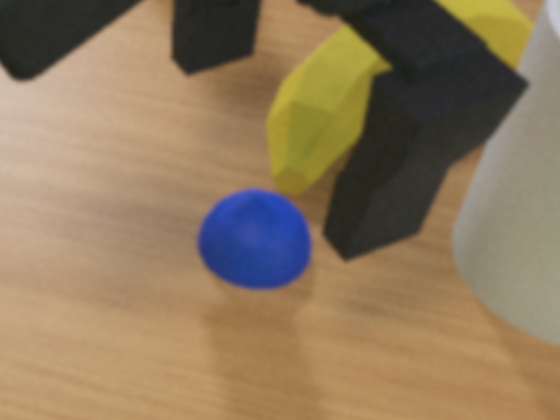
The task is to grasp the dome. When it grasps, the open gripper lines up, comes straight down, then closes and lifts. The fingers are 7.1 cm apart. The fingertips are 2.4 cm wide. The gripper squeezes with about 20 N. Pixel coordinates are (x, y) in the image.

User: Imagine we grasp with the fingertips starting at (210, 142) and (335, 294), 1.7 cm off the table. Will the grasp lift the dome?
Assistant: No
